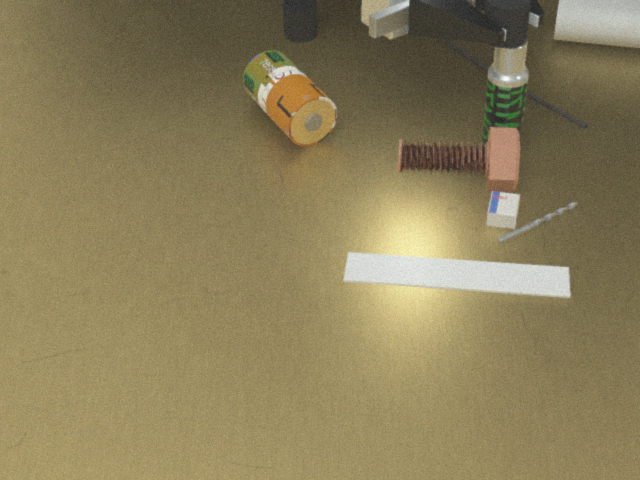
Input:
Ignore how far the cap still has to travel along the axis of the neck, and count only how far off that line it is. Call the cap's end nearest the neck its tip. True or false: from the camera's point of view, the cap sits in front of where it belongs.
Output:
True

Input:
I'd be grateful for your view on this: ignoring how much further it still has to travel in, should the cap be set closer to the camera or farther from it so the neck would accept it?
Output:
farther

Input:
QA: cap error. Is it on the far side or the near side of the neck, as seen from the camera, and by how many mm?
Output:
Near side, 6.0 mm

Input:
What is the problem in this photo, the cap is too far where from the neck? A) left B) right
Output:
A

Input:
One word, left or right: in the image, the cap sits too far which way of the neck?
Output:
left

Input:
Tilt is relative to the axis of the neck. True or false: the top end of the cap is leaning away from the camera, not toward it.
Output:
False

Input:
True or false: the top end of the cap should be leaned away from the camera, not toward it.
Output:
True
